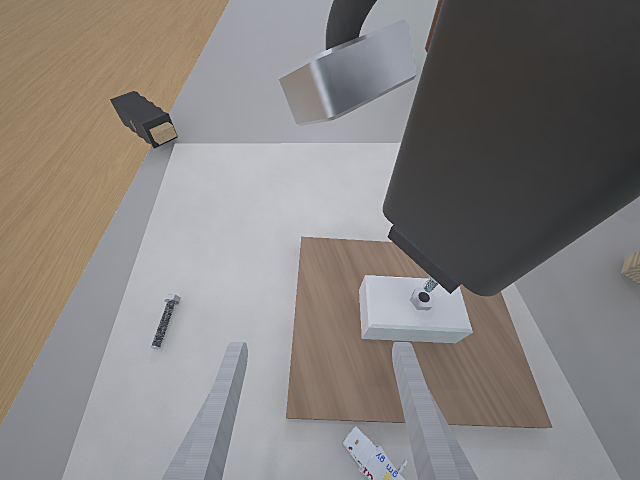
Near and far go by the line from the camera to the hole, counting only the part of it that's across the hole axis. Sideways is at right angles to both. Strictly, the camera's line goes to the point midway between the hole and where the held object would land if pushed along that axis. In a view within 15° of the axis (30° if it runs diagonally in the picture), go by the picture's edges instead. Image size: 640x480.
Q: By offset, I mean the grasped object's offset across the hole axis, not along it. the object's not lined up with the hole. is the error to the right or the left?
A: to the left
